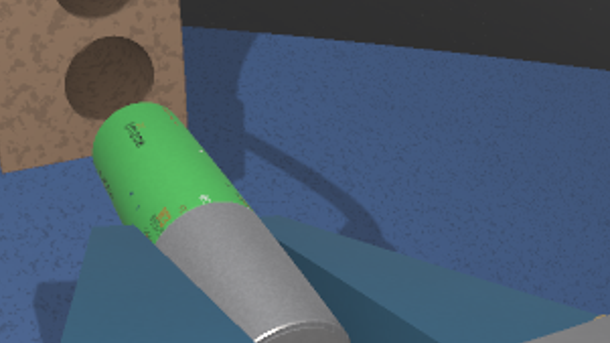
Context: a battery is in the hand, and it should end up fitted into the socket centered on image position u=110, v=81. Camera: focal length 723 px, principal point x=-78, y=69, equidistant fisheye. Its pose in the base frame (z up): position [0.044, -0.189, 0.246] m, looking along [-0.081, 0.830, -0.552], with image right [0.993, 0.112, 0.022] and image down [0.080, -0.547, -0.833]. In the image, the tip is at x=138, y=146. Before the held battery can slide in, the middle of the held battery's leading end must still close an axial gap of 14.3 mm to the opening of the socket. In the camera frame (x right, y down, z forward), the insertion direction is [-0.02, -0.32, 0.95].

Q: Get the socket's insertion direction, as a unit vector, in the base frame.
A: [-0.12, 0.96, -0.25]
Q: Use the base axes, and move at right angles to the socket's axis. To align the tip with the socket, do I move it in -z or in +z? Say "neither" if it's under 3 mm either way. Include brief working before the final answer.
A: Move right ≈ -2.6 mm, along [0.99, 0.13, 0.02]
Move down in the image ≈ -8.0 mm, along [0.05, -0.25, -0.97]
z: -2.6 × 0.02 + -8.0 × -0.97 = 7.7 mm
Answer: +z
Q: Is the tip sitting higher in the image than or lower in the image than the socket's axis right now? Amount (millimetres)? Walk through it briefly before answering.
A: Tip at x=138, y=146, socket at x=110, y=81
Gap along the axis ≈ 14.3 mm
Pushed straight in, it lands at x=118, y=117
Its miss has a component of 36.8 px down in the image
Scale that way ≈ 4.62 px/mm
Offset = 36.8 / 4.62 = 8.0 mm
Answer: lower, 8.0 mm
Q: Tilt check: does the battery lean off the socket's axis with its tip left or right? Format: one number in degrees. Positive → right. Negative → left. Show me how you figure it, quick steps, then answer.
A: Tip at x=138, y=146
50 mm back along its center line: x=239, y=307
If it were straight, that would be at x=243, y=307
The difference has a component of 3.9 px left
At about 6.8 px/mm, that's 3.9 / 6.8 = 0.6 mm
Its tail end leans asin(0.6 / 50) = 1° that way, so its tip points right
Answer: 1
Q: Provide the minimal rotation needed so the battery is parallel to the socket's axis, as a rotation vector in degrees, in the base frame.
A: [0, 0, 1]
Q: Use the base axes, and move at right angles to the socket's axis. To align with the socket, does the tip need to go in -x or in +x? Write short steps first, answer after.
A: Move right ≈ -2.6 mm, along [0.99, 0.13, 0.02]
Move down in the image ≈ -8.0 mm, along [0.05, -0.25, -0.97]
x: -2.6 × 0.99 + -8.0 × 0.05 = -3.0 mm
Answer: -x
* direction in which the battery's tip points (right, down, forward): [-0.01, -0.32, 0.95]
